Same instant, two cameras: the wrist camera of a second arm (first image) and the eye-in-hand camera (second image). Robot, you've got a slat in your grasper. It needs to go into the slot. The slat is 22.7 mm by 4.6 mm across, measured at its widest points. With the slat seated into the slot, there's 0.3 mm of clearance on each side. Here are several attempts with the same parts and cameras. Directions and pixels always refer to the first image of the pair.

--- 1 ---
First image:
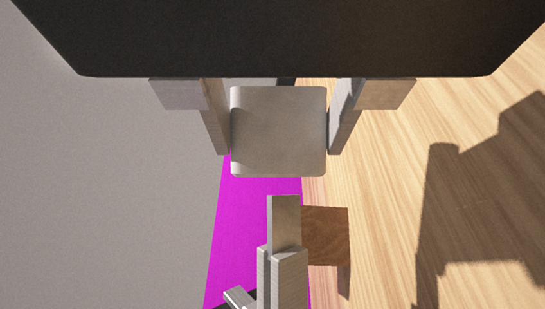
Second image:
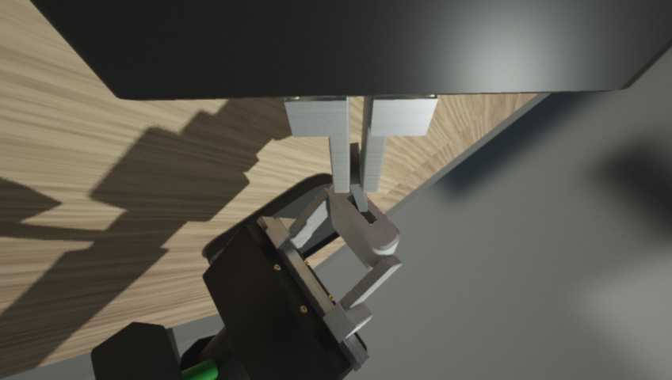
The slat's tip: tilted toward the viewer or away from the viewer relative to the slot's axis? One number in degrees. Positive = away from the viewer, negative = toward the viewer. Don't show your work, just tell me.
11
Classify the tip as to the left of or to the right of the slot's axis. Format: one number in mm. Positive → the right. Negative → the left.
2.2
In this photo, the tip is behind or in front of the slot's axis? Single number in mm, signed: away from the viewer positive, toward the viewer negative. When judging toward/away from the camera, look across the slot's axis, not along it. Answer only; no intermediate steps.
2.4
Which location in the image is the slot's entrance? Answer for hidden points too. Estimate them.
(280, 175)

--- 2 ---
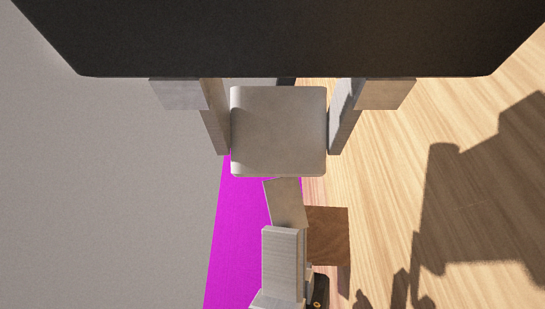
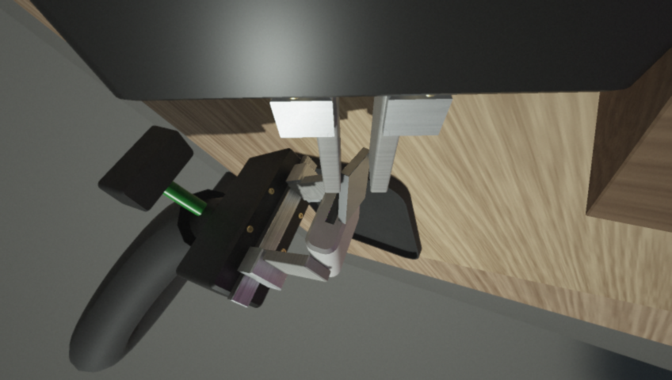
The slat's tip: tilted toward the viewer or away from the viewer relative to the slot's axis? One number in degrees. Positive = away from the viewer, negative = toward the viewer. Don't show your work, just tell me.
1
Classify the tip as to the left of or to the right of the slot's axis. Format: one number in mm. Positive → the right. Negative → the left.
-0.7
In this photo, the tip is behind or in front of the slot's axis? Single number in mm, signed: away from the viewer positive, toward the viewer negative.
9.6
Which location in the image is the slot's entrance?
(280, 175)
